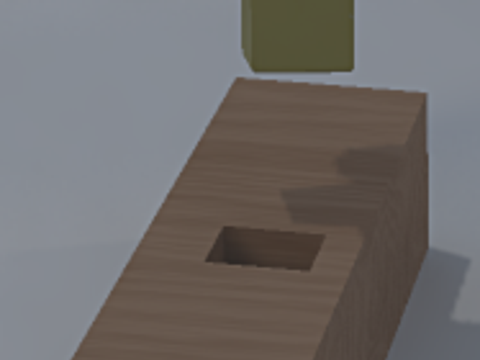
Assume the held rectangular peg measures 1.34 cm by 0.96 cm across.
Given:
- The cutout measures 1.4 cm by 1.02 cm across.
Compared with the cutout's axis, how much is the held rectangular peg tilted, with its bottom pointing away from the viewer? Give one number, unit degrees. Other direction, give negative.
-10
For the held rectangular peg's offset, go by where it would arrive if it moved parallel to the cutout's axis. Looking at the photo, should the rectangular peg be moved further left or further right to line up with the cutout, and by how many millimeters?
Further left, 5 mm
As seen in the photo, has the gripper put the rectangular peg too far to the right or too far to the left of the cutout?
It has put it too far to the right.
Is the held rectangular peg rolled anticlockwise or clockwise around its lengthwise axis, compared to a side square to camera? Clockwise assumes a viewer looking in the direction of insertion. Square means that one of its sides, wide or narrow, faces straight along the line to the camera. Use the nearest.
anticlockwise
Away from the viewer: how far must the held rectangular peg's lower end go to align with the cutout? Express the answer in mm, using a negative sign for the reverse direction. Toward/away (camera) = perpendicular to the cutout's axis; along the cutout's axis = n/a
-16
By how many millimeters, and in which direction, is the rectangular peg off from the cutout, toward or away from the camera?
16 mm away from the camera
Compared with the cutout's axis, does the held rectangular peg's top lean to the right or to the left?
right
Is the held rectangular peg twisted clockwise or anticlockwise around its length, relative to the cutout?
anticlockwise
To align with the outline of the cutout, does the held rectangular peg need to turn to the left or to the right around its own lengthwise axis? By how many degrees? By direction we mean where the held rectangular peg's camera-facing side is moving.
left, 21°
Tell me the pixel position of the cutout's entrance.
x=266, y=248
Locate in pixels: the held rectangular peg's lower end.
x=297, y=64
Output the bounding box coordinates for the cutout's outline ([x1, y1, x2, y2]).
[204, 225, 326, 271]
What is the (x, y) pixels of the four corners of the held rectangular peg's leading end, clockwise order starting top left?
x=246, y=57, x=338, y=56, x=349, y=72, x=254, y=73
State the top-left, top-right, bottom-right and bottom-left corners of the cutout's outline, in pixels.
x=223, y=225, x=326, y=234, x=309, y=271, x=204, y=262
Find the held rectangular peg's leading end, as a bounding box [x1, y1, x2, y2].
[246, 56, 349, 73]
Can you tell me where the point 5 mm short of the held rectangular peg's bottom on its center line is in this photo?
x=297, y=26
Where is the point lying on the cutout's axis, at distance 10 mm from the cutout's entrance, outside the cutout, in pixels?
x=261, y=178
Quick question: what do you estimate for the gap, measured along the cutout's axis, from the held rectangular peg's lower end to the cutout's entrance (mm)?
18 mm
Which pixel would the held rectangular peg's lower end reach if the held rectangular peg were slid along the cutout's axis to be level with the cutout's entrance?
x=303, y=189
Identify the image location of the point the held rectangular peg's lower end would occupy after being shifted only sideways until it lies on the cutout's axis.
x=258, y=119
